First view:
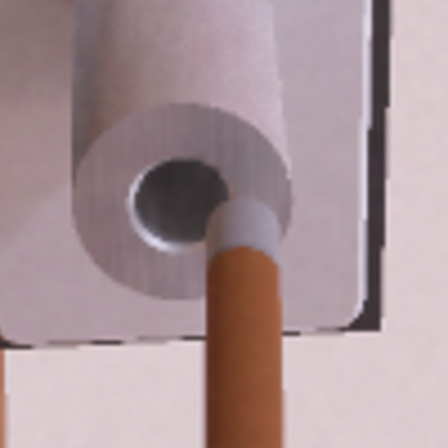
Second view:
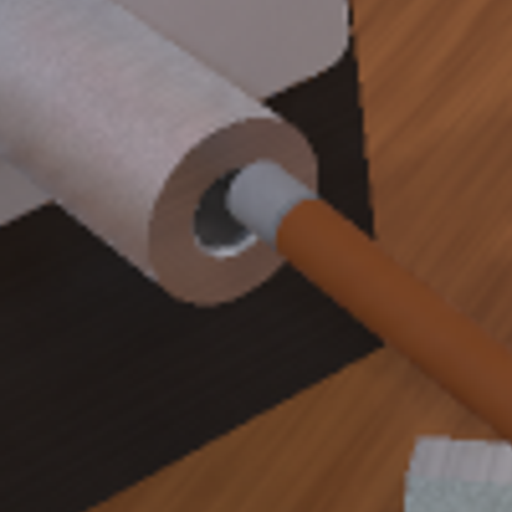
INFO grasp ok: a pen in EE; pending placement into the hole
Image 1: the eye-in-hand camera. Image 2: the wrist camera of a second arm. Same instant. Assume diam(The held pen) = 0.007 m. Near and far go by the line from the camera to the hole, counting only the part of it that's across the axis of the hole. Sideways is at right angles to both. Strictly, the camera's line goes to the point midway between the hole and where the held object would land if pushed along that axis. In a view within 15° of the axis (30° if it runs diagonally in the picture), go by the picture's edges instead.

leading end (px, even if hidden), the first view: [243, 224]
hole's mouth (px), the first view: [182, 205]
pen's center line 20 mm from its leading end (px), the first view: [243, 345]
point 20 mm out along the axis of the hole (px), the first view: [188, 325]
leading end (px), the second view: [250, 186]
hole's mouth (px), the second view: [234, 211]
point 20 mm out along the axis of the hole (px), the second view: [348, 296]
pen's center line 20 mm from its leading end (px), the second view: [365, 279]
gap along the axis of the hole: 4.4 mm
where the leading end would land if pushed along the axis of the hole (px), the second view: [225, 168]
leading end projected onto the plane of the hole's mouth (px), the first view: [240, 199]
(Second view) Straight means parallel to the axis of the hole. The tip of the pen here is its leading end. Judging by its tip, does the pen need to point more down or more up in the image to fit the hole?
down
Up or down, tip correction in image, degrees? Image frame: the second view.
Down 2°
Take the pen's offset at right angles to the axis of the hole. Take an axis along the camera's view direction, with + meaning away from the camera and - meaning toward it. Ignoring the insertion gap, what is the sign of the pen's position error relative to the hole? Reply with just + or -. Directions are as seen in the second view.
-
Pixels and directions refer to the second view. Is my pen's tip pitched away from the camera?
No.
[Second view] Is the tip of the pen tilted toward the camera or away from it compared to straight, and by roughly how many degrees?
Toward the camera, 2°
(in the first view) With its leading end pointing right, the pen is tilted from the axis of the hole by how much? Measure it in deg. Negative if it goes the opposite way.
3
